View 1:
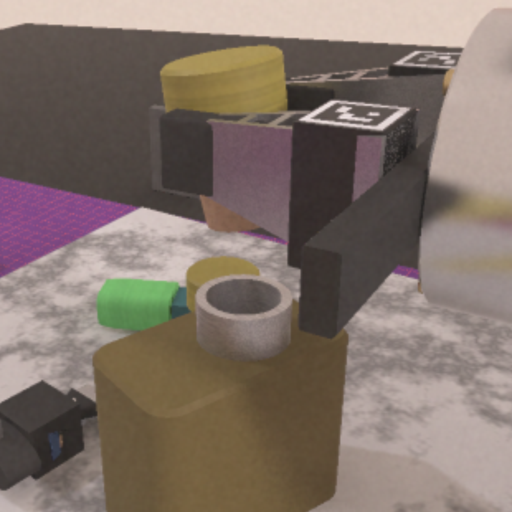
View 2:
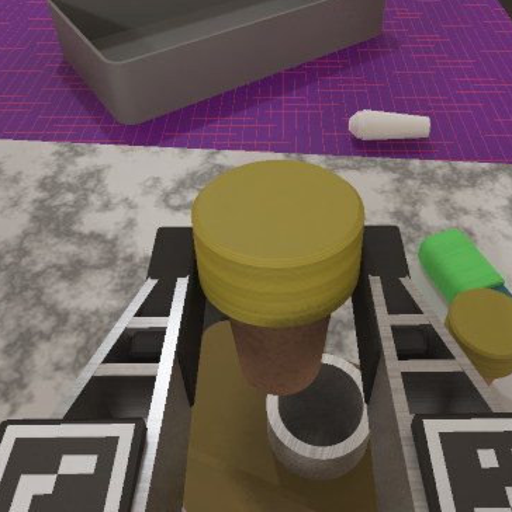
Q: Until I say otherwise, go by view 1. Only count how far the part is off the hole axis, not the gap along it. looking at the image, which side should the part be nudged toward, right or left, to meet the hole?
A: right

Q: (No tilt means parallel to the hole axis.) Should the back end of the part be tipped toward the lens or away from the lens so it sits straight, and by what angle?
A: Toward the lens, 3°

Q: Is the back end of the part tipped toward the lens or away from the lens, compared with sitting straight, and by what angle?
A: Away from the lens, 3°

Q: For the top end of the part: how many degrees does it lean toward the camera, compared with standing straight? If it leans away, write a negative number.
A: -3°

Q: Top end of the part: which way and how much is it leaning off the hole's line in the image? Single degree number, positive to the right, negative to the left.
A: -7°

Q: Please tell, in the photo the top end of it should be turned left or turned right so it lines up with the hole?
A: right

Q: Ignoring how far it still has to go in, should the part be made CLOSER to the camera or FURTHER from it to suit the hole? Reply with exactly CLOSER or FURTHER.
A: FURTHER

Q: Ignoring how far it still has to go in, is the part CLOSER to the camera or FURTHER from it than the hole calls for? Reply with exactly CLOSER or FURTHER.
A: CLOSER
